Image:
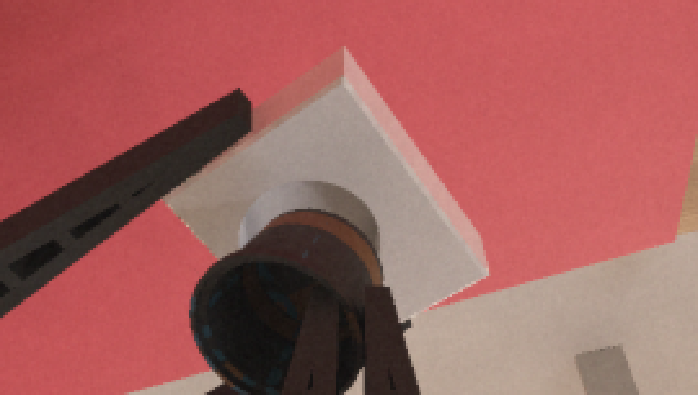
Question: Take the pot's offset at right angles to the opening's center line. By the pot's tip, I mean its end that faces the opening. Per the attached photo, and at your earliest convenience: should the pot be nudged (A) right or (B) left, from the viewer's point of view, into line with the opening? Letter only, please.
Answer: B

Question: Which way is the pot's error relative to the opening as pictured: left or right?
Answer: Right

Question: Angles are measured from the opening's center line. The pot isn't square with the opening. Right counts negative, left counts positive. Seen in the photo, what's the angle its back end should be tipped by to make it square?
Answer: -17°

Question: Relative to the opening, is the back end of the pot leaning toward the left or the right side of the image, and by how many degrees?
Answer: Toward the left side, 17 degrees

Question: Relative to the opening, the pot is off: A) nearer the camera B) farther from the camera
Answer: A
